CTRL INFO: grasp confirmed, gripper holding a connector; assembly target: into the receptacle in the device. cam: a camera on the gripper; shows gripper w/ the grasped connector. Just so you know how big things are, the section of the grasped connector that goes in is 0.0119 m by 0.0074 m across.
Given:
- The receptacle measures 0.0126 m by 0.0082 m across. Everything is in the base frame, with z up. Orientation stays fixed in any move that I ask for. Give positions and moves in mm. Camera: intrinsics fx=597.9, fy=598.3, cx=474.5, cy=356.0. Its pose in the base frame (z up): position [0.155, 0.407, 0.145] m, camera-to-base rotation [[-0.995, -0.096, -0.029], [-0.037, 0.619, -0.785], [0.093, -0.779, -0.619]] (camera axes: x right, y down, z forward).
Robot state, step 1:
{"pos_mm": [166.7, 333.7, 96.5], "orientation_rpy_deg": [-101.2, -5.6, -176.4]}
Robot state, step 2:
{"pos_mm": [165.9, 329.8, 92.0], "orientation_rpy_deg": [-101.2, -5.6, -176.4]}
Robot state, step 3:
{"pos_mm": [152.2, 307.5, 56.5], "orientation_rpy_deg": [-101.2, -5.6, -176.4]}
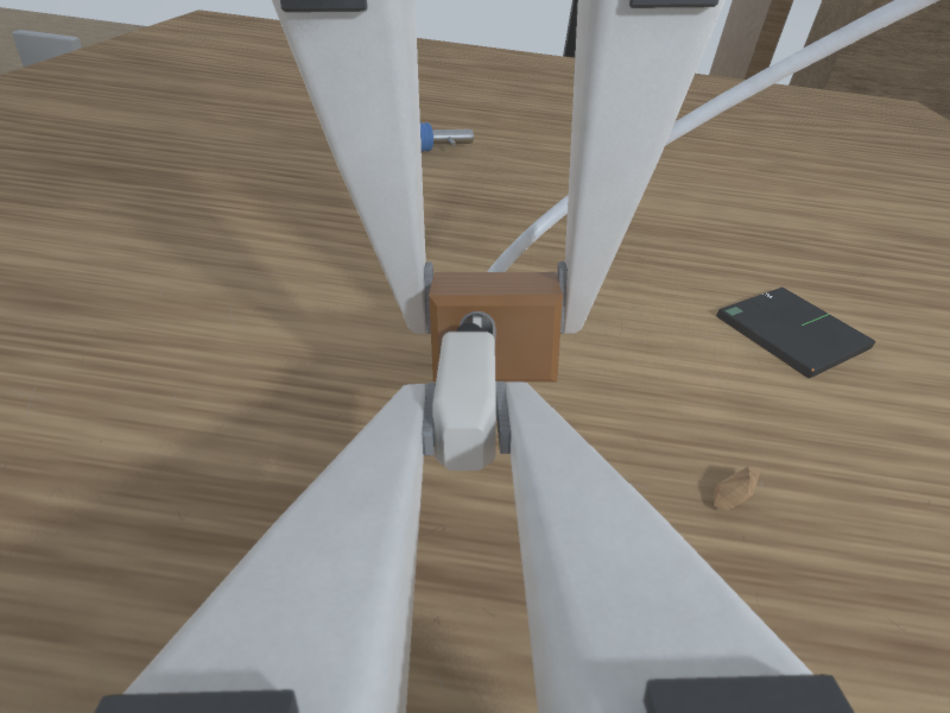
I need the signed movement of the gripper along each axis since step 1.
[-14.5, -26.2, -40.0]
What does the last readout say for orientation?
[-101.2, -5.6, -176.4]
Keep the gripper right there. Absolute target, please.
[152.2, 307.5, 56.5]
